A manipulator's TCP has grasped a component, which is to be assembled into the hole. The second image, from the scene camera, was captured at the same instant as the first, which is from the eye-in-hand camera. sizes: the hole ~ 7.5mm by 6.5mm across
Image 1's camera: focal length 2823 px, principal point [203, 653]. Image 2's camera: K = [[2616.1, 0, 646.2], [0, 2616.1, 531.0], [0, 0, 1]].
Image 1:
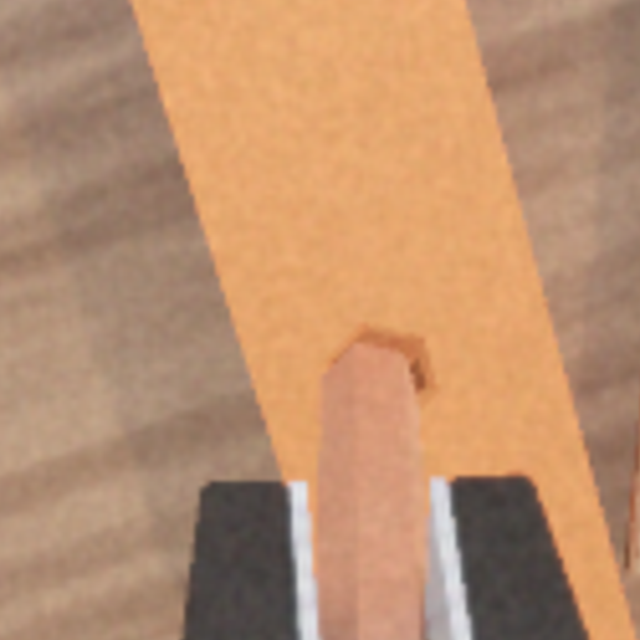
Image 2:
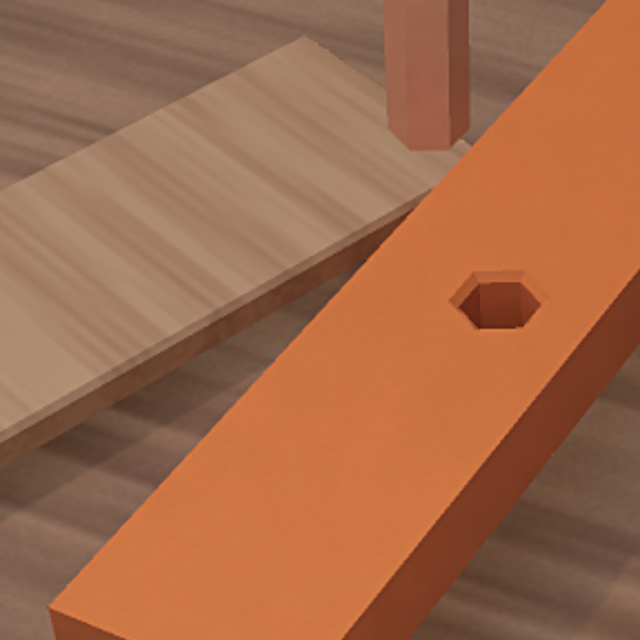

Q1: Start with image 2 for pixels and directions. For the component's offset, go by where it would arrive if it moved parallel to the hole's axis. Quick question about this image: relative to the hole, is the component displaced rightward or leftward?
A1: It's displaced leftward.

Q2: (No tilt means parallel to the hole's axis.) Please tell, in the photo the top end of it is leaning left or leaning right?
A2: right

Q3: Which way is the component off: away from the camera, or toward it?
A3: toward

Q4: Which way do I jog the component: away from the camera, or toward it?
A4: away
